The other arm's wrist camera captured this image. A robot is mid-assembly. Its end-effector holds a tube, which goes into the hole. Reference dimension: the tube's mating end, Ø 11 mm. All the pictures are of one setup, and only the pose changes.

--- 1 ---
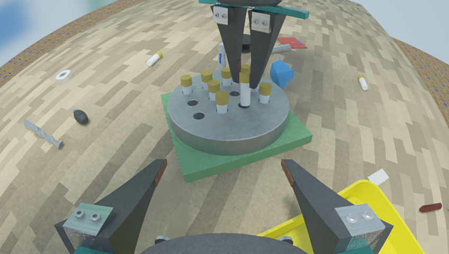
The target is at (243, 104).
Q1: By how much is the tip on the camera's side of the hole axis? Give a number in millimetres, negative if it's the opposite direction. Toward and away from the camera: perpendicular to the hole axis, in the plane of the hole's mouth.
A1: 1.0

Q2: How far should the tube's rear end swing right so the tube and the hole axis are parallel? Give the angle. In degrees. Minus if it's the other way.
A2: 2

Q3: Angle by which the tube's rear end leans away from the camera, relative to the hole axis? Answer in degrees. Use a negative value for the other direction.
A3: 14

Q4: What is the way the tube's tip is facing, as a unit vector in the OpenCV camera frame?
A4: [0.02, 0.89, 0.46]

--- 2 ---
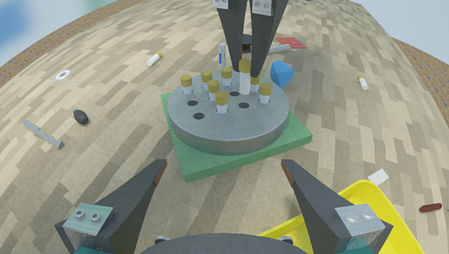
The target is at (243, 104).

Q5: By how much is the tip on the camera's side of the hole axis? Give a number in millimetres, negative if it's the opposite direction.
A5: 0.0

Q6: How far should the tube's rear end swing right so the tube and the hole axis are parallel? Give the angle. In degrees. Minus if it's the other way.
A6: 0

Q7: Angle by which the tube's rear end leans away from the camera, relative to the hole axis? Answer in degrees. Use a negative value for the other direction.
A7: 0

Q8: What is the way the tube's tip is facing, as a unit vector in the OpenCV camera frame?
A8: [0.01, 0.76, 0.65]

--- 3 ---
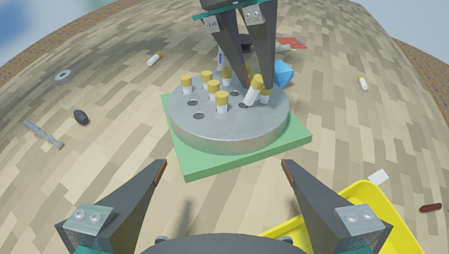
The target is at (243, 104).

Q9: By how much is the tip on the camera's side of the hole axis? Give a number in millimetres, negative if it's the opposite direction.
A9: 0.4

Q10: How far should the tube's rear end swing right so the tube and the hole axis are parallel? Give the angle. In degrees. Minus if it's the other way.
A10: -18

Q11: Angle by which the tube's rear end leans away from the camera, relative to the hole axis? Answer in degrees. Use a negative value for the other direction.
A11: -9

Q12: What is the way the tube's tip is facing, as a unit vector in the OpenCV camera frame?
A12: [-0.28, 0.60, 0.75]

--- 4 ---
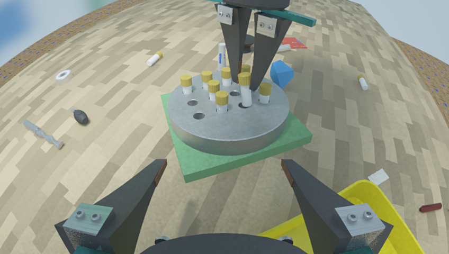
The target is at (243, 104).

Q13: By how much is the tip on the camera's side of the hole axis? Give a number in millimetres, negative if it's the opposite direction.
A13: 0.3

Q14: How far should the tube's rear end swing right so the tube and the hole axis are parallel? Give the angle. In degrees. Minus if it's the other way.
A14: 7

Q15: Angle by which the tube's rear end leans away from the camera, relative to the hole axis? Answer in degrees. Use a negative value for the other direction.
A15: 4

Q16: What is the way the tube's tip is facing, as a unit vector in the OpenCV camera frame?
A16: [0.12, 0.81, 0.58]

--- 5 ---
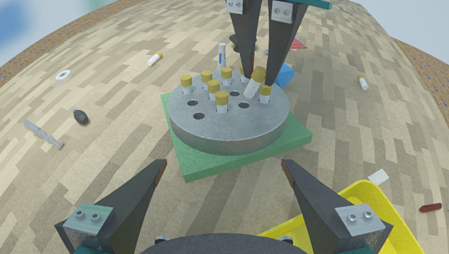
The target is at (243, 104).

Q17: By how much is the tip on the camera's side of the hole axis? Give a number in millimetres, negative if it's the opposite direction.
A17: 2.3

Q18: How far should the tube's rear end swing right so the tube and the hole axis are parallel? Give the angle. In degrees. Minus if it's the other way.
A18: -18

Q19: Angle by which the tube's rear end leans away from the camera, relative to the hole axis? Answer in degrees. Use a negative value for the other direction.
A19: -13

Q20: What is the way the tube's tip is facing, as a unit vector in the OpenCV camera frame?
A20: [-0.27, 0.55, 0.79]

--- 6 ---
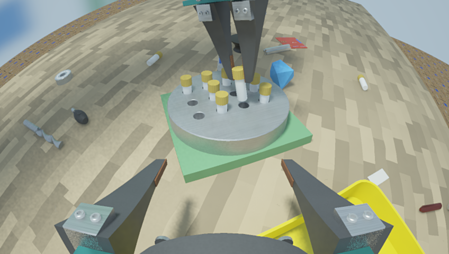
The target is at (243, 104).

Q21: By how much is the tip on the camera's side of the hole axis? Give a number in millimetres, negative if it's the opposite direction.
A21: 0.9

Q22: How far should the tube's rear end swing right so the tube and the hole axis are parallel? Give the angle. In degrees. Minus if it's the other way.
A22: 8

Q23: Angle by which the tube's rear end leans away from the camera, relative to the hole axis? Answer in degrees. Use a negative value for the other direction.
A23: 3

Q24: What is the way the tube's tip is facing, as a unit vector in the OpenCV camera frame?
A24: [0.15, 0.79, 0.59]

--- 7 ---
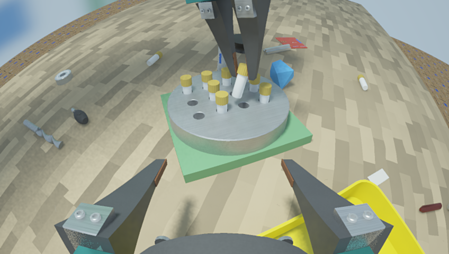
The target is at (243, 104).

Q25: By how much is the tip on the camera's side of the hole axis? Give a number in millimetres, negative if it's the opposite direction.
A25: 1.0

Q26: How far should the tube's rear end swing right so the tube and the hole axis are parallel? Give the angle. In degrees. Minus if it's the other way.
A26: -14

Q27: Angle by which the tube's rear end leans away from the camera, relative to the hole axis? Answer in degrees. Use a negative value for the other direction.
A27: 11

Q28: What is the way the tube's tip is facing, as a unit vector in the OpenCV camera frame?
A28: [-0.25, 0.83, 0.50]

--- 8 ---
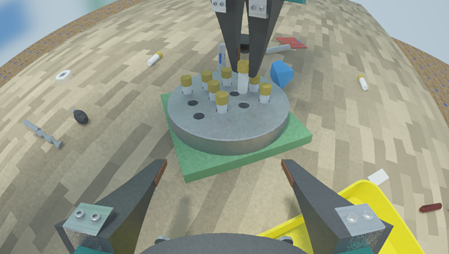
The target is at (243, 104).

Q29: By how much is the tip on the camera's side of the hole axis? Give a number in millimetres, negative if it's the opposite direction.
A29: -9.2

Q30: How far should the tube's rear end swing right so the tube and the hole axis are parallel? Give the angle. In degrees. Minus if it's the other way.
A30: -1

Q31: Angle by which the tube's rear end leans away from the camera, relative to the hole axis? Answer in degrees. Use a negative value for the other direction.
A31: -1

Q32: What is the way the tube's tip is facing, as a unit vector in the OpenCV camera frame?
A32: [-0.01, 0.75, 0.67]
